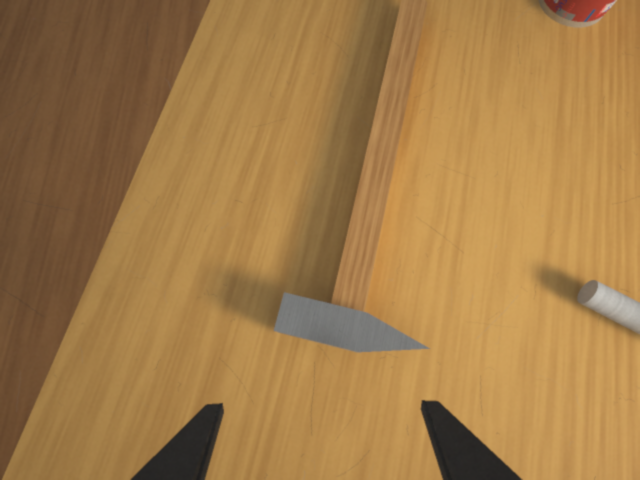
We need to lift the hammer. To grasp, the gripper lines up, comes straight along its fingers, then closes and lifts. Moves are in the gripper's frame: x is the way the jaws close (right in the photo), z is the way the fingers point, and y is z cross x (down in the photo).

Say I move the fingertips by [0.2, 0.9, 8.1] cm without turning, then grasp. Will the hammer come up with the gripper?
No.

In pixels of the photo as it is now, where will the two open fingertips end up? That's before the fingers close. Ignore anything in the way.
[262, 303] and [386, 301]

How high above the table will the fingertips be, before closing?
1.8 cm

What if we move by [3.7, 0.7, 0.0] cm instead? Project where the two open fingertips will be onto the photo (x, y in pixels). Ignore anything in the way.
[326, 420] and [519, 417]

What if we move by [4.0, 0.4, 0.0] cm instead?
[335, 414] and [530, 411]
